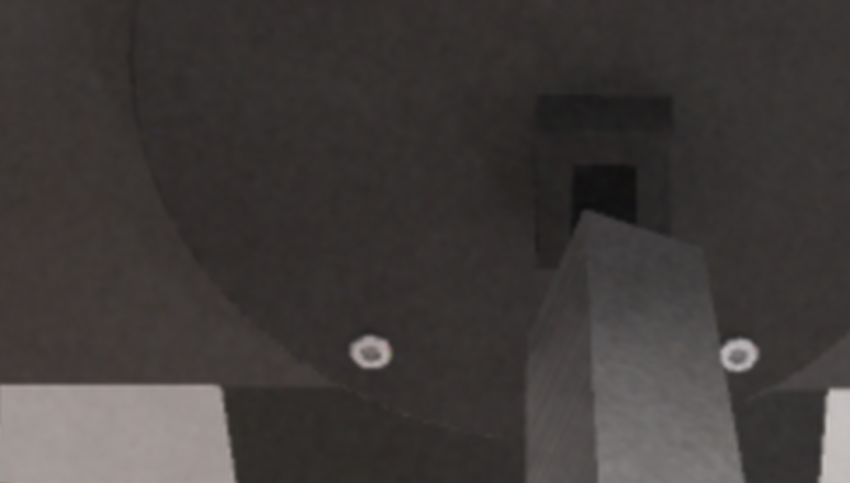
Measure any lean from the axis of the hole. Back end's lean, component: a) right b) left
a

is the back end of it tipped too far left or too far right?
right

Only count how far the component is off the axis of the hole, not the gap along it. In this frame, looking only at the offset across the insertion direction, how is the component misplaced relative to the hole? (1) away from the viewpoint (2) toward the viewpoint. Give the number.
1

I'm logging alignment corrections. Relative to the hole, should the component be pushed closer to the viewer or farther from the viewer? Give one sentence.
It should be pushed closer to the viewer.

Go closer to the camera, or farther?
Closer.

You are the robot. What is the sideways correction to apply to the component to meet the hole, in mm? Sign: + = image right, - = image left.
-0.9 mm

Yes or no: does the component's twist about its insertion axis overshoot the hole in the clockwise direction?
Yes

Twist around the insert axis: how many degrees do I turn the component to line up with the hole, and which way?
22°, counterclockwise

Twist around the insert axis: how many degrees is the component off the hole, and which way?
22°, clockwise

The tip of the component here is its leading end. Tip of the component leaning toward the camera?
No

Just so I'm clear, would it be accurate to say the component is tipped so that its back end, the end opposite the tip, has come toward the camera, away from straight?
Yes

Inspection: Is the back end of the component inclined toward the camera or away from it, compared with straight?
The back end is inclined 3° toward the camera.
